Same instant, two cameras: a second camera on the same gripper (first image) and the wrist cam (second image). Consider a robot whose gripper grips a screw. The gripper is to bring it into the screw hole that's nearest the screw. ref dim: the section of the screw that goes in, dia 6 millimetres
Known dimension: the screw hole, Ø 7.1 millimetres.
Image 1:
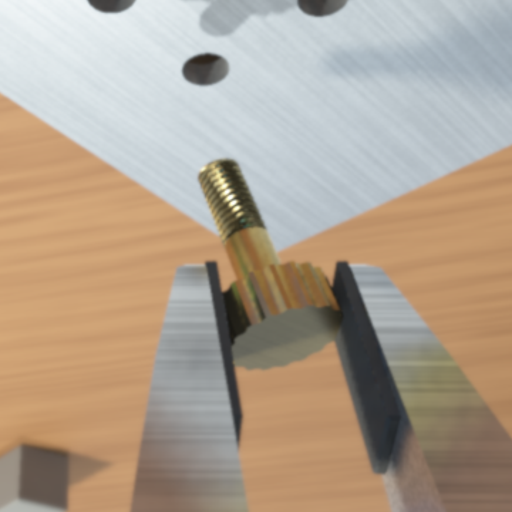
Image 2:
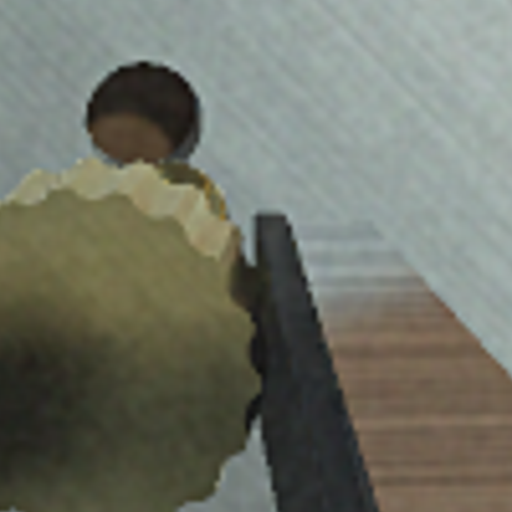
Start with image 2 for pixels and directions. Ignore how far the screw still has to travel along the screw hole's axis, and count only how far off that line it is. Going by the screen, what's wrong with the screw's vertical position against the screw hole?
It's low

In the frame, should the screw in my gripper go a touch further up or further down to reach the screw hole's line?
up

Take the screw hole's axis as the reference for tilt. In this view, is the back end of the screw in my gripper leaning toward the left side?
Yes
